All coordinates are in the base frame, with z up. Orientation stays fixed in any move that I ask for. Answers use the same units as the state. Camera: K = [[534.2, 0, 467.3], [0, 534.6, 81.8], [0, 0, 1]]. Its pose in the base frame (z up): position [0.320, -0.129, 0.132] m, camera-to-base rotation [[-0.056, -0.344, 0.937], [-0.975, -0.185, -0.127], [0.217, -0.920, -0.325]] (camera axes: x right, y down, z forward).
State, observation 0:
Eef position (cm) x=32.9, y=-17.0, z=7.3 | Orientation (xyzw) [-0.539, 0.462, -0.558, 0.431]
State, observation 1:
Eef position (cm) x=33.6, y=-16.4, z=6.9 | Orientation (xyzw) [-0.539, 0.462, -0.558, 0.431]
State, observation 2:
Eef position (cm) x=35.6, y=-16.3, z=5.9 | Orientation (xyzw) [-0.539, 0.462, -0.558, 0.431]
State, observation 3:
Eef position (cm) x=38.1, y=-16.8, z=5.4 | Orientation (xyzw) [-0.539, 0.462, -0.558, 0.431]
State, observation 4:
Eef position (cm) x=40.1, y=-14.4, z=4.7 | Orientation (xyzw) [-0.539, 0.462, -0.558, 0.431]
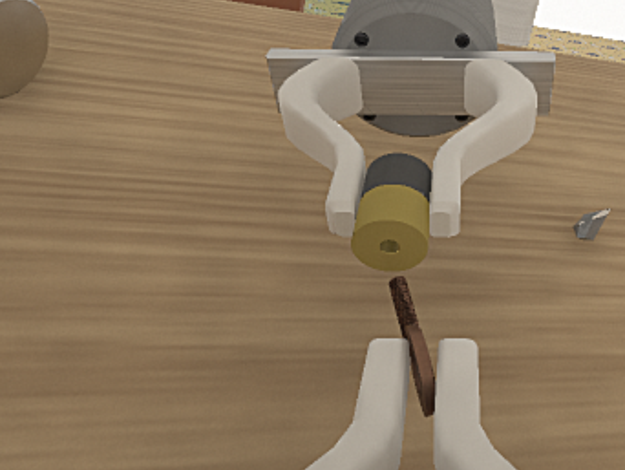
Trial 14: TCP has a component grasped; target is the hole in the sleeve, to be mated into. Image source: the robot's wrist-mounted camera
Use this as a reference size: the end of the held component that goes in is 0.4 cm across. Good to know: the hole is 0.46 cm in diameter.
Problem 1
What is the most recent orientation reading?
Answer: [-0.539, 0.462, -0.558, 0.431]

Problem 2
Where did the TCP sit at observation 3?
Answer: x=38.1, y=-16.8, z=5.4

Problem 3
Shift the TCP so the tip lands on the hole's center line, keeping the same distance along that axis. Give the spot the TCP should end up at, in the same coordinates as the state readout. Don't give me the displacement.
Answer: x=40.1, y=-14.1, z=4.5
